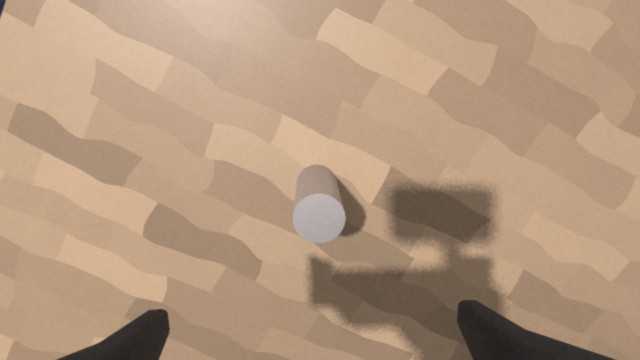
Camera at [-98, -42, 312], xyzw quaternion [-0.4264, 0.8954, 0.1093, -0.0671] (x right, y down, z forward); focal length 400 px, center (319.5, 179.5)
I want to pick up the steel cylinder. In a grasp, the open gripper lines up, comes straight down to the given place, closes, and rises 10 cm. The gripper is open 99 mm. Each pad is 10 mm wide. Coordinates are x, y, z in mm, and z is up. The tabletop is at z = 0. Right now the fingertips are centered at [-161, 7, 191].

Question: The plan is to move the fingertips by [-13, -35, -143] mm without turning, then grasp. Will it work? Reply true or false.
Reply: false

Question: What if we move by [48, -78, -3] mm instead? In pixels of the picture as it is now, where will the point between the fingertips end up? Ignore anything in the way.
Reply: [416, 52]
